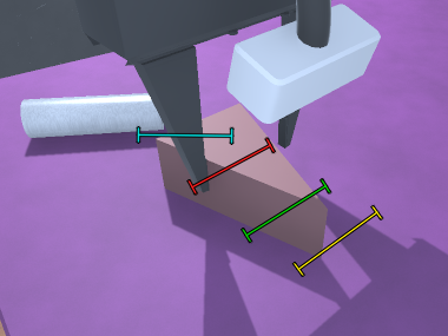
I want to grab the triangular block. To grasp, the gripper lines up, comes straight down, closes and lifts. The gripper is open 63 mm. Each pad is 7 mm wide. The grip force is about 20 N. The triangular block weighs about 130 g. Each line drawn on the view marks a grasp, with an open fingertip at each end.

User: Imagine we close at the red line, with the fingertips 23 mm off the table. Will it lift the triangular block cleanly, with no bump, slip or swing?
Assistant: Yes
